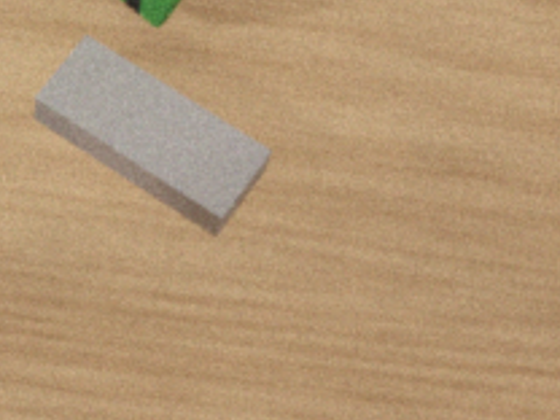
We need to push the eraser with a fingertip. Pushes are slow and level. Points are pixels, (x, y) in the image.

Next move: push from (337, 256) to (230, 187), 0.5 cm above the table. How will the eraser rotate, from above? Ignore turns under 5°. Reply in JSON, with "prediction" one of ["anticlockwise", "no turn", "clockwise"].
{"prediction": "no turn"}
